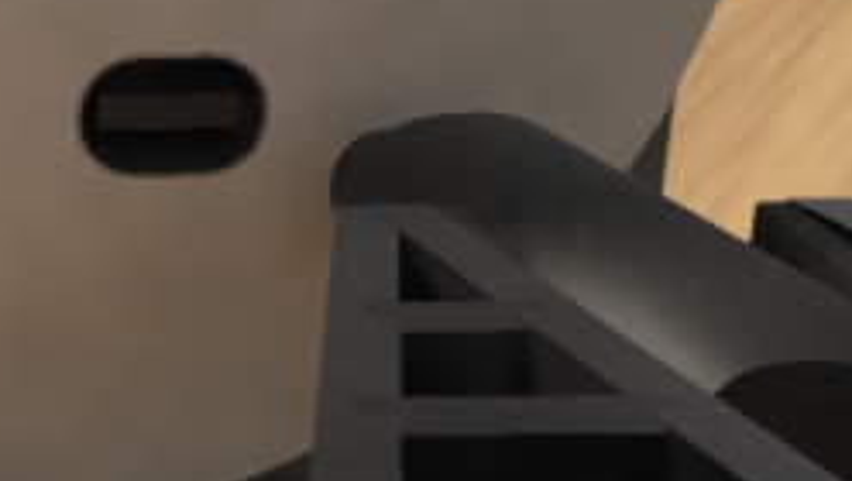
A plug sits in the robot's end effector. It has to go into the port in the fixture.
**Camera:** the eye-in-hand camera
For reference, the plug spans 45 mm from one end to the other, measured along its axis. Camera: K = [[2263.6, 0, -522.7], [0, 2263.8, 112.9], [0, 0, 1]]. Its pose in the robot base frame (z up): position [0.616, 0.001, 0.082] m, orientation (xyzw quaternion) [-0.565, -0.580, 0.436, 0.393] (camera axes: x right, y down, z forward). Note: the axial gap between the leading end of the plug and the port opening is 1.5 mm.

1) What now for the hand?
Swing the plug's back end 3° left and 4° down in the image, pivoting on its tip. Shift the plug 1.59 cm left and 0.39 cm up in the image. Then slide it straight in.
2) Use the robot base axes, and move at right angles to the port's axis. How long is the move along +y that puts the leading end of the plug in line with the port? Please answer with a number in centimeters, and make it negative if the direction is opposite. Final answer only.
-1.58
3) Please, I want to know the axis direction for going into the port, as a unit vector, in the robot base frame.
[-1.00, 0.00, 0.00]
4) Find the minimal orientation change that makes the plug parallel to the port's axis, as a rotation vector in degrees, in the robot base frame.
[0, 4, -3]
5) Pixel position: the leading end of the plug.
(415, 182)
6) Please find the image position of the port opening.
(171, 115)
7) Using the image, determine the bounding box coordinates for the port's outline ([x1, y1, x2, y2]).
[81, 57, 262, 173]
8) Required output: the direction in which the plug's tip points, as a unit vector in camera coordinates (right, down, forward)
[0.00, -0.25, 0.97]
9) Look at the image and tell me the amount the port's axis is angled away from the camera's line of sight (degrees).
23°
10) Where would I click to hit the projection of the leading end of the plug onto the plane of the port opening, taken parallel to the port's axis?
(407, 174)
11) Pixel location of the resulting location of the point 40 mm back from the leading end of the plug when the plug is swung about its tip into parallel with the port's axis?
(690, 458)
